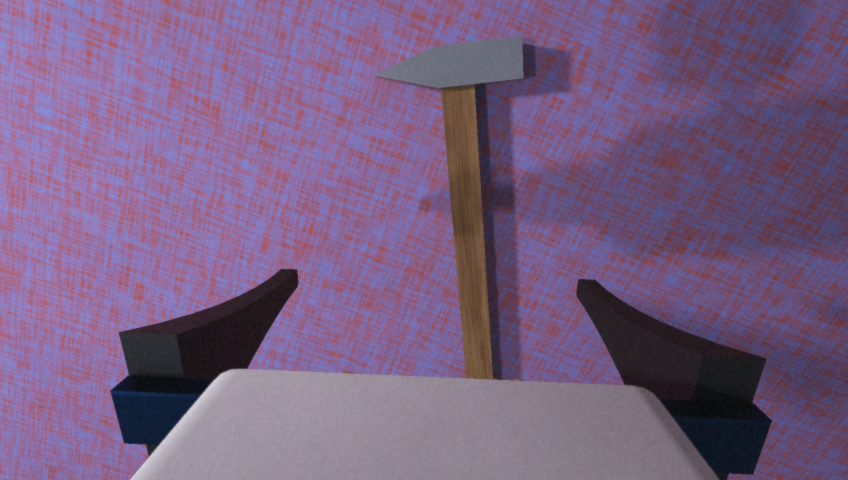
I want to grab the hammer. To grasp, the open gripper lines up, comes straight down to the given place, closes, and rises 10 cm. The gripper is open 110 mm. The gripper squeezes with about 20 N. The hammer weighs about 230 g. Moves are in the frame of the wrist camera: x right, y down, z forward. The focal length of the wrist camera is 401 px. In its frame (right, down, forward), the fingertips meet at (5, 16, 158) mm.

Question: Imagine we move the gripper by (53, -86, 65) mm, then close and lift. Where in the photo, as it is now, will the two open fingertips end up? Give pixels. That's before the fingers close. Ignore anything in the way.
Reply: (428, 111) and (628, 116)

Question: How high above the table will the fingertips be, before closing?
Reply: 11 mm

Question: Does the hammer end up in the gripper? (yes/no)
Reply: yes
